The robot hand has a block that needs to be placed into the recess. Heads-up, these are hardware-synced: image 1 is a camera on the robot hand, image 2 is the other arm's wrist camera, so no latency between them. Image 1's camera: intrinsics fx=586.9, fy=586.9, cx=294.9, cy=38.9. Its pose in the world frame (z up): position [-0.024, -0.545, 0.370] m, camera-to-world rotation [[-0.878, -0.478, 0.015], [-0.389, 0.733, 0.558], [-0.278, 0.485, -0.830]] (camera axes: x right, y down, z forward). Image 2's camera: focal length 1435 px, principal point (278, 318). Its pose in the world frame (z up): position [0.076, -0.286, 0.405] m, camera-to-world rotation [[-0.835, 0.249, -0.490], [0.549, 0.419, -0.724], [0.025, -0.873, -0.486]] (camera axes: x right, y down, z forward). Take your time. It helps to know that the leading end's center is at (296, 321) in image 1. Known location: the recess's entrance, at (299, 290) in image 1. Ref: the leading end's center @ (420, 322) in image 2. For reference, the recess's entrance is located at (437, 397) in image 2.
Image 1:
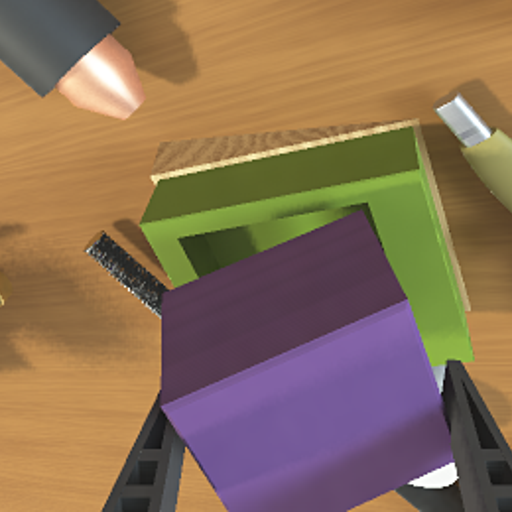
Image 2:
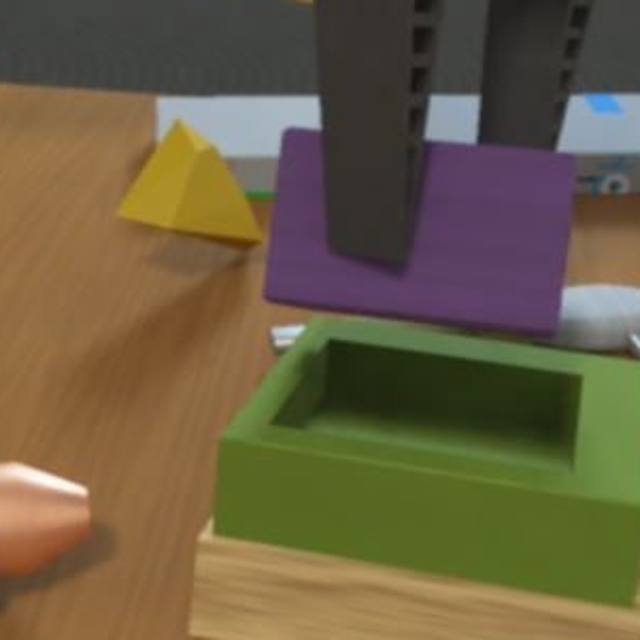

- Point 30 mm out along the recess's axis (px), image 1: (287, 425)
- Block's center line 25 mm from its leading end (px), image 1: (326, 435)
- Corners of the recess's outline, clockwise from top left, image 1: (177, 238), (367, 202), (415, 340), (244, 363)
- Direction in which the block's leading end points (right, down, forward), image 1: [-0.20, -0.33, 0.92]
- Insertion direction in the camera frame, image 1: [0.08, -0.44, 0.89]
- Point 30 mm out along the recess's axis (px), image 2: (458, 209)
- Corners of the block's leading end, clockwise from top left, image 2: (268, 303), (548, 336), (551, 339), (315, 310)
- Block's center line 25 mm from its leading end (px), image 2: (439, 161)
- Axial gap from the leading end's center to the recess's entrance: 11.3 mm
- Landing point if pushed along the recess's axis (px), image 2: (412, 391)
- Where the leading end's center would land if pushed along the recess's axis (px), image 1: (300, 277)

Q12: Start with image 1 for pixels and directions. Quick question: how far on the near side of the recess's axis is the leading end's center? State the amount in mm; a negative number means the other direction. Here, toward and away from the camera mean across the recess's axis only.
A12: 4.3

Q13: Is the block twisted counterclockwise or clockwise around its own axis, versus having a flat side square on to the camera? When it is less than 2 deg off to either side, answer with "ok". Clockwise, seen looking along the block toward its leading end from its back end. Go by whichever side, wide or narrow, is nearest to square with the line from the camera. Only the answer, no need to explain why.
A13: Counterclockwise

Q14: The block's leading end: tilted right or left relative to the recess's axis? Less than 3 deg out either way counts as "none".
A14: Left

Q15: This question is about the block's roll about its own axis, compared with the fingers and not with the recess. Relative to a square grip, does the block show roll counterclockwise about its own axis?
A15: Yes

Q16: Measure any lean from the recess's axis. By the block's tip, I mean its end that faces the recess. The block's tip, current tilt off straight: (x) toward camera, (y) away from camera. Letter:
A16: y

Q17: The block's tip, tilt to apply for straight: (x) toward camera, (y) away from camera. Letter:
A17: x
